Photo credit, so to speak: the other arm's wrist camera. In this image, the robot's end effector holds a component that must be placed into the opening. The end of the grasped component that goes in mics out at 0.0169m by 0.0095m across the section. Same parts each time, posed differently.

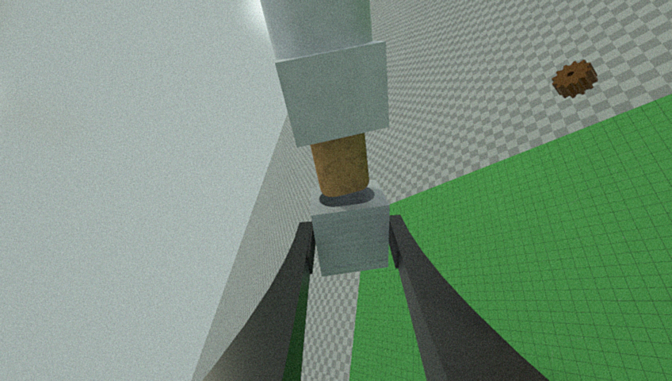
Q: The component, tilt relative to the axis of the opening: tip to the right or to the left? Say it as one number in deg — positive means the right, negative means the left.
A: +3.7
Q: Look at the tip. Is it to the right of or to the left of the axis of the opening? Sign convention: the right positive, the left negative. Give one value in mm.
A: 0
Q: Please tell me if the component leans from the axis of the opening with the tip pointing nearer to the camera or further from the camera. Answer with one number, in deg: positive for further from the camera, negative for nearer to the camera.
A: +2.8
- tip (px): [345, 186]
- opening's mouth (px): [346, 195]
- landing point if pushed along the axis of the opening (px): [345, 192]
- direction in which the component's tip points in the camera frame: [0.15, 0.82, 0.54]

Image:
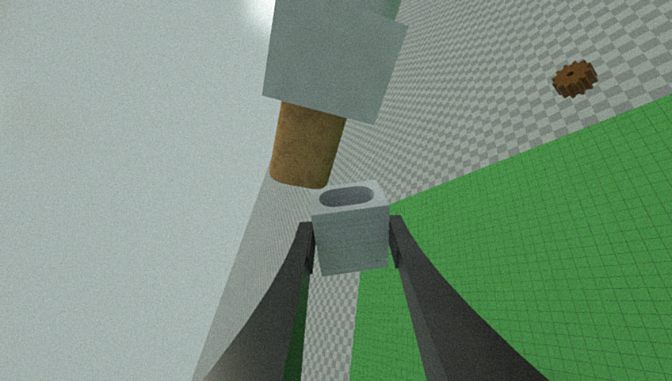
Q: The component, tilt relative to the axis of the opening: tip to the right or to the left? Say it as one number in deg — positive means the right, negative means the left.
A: -21.3
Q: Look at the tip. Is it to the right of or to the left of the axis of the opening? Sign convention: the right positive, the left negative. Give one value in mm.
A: -14
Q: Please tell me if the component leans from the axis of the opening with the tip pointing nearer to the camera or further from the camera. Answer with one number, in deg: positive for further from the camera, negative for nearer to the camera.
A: -1.3
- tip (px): [298, 179]
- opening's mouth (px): [346, 195]
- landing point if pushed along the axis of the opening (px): [304, 212]
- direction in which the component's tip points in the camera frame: [-0.27, 0.86, 0.44]

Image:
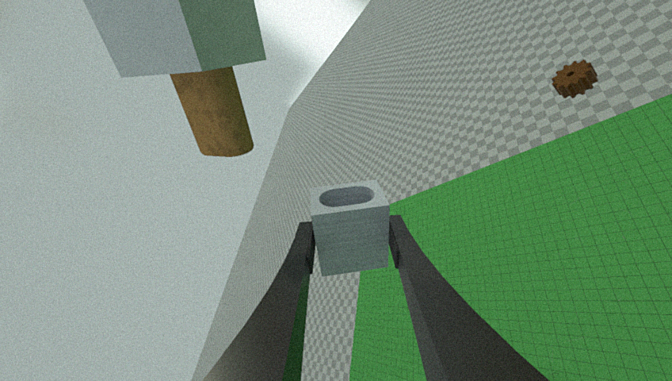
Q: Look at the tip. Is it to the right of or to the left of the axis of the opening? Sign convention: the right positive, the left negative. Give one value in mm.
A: -33
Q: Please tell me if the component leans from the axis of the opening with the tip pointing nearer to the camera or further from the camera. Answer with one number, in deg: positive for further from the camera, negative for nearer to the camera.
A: +0.5
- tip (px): [227, 150]
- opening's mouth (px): [346, 195]
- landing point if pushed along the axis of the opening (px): [246, 205]
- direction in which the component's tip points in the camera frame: [0.09, 0.85, 0.51]

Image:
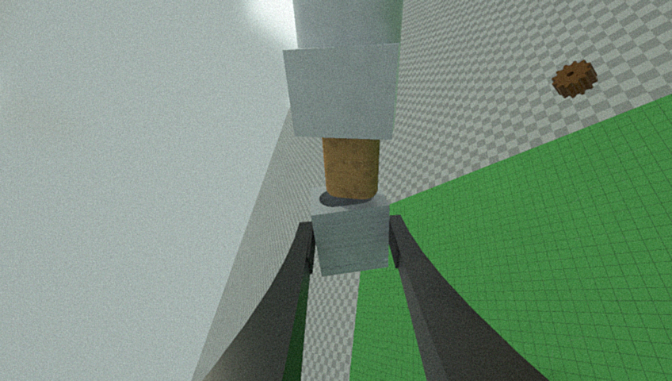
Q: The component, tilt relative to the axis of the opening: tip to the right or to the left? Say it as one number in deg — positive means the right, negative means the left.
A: -2.3
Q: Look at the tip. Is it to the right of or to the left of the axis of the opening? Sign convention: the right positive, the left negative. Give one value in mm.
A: +2
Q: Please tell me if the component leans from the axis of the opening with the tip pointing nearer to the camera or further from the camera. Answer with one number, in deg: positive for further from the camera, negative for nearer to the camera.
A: +0.9
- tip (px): [351, 190]
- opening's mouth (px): [346, 195]
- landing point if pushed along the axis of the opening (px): [352, 197]
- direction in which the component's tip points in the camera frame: [0.05, 0.85, 0.52]

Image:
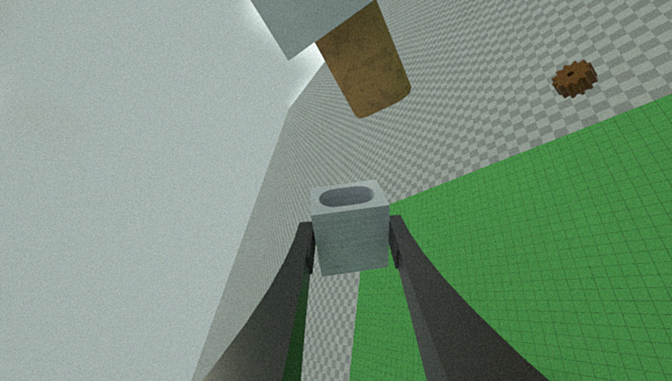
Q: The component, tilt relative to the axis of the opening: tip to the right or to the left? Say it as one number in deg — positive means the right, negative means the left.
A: +25.4
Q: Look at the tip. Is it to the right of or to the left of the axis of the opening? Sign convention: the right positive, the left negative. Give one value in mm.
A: +12
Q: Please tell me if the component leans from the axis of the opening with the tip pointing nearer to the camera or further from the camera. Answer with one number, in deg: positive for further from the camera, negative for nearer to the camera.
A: +5.1
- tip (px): [382, 103]
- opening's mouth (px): [346, 195]
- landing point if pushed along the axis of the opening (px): [382, 191]
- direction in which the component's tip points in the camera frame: [0.51, 0.71, 0.48]

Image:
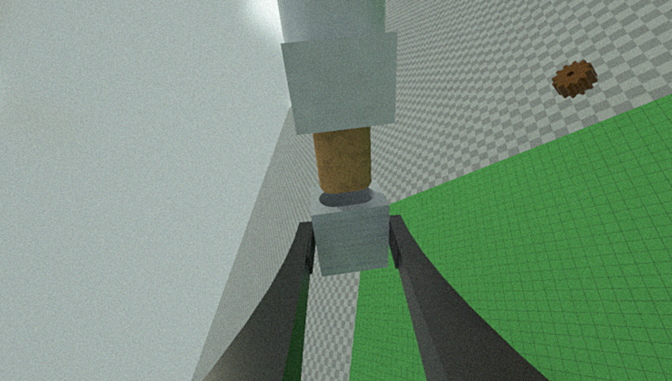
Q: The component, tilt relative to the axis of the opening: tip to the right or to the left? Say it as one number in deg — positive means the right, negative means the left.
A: 0.0
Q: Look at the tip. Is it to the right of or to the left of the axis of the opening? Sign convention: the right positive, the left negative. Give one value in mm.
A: 0
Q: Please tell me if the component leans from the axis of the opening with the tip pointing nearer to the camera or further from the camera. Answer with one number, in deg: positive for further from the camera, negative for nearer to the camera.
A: 0.0
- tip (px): [345, 185]
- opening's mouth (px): [346, 195]
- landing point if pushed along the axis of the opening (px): [346, 195]
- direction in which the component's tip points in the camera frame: [0.09, 0.86, 0.51]

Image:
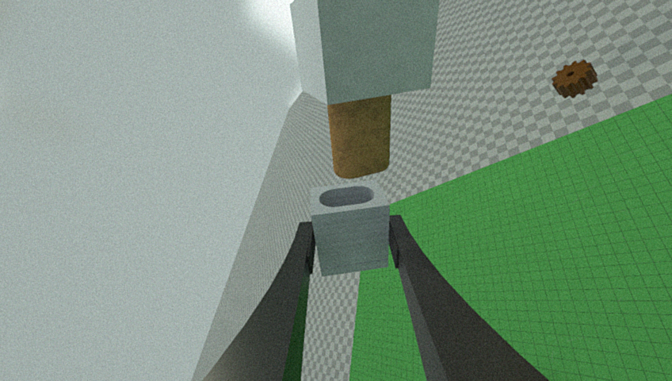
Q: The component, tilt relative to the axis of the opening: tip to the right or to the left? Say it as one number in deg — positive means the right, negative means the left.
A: -0.3
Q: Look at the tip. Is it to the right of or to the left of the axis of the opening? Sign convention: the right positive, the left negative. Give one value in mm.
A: +5
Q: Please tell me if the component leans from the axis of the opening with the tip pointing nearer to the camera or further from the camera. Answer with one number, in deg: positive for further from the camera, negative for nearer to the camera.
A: +0.4
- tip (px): [361, 168]
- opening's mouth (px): [346, 195]
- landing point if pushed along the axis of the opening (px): [363, 202]
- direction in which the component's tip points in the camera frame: [0.08, 0.85, 0.51]

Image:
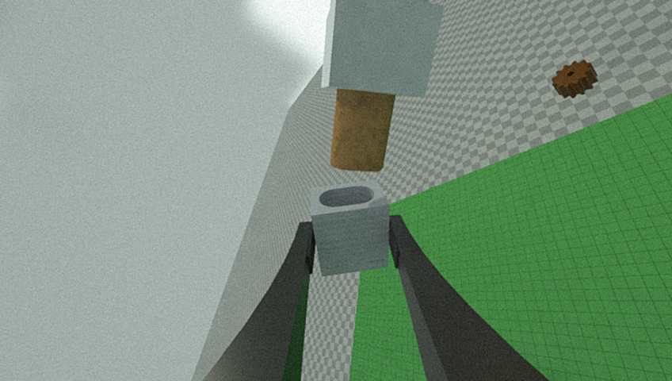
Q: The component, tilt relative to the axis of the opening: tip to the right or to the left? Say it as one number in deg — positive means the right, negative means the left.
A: -10.7
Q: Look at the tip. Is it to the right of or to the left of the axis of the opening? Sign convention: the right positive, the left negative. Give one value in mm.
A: +4
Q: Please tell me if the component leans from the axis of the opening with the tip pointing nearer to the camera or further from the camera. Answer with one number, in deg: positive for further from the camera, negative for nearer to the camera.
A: -10.3
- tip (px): [356, 167]
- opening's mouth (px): [346, 195]
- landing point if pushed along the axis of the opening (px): [357, 194]
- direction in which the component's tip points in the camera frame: [-0.10, 0.93, 0.35]
